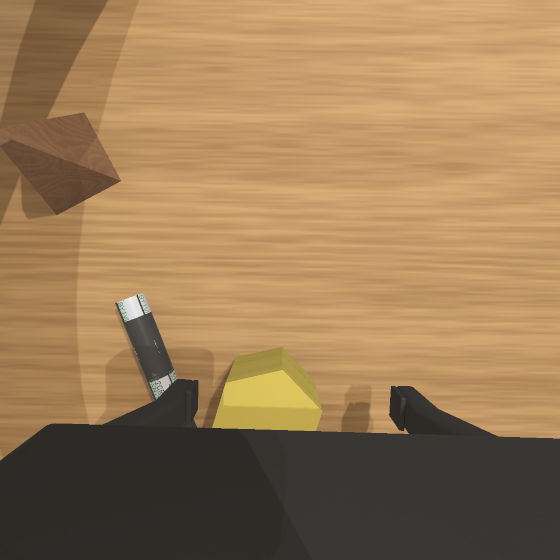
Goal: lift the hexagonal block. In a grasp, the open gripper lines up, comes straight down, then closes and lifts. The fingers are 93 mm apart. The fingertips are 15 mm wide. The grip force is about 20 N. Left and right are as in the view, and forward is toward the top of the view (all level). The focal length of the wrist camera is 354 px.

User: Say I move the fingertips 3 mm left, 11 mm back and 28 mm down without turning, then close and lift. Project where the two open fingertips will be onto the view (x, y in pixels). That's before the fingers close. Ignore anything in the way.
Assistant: [205, 392] and [369, 397]

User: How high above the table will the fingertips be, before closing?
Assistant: 11 mm

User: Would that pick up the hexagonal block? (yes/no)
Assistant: yes

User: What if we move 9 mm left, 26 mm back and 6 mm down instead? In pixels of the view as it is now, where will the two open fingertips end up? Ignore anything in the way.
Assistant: [184, 440] and [367, 445]

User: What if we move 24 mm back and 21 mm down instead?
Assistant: [208, 420] and [376, 426]

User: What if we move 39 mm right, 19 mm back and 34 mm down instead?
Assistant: [278, 401] and [435, 406]

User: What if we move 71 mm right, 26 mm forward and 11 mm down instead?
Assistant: [342, 337] and [524, 342]

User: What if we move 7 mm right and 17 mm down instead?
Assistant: [219, 381] and [392, 386]

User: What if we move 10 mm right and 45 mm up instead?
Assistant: [198, 445] and [456, 453]

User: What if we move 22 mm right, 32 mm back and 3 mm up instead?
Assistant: [244, 461] and [435, 467]

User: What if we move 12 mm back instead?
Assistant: [199, 419] and [389, 425]
